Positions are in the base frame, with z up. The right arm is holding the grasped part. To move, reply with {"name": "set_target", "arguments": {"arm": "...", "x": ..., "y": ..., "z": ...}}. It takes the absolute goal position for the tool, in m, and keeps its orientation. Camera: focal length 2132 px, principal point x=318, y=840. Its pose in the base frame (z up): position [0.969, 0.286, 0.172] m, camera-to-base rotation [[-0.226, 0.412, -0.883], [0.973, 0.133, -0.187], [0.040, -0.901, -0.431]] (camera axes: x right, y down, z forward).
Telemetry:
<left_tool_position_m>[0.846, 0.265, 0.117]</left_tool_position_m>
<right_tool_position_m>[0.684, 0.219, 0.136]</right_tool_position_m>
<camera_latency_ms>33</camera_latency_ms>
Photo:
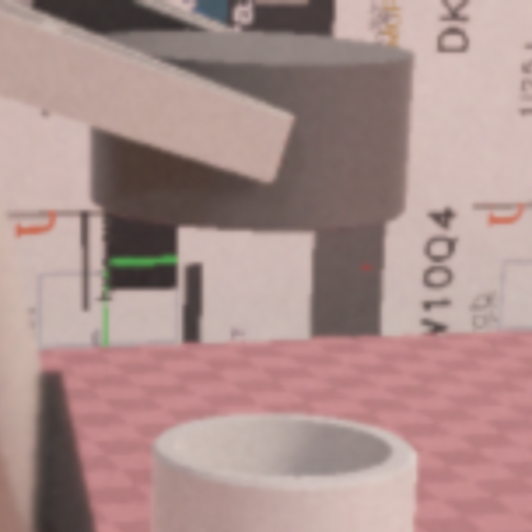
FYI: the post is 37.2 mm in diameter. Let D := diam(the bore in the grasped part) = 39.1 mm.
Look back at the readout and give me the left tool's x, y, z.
[0.846, 0.265, 0.117]
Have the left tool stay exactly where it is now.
{"name": "set_target", "arguments": {"arm": "left", "x": 0.846, "y": 0.265, "z": 0.117}}
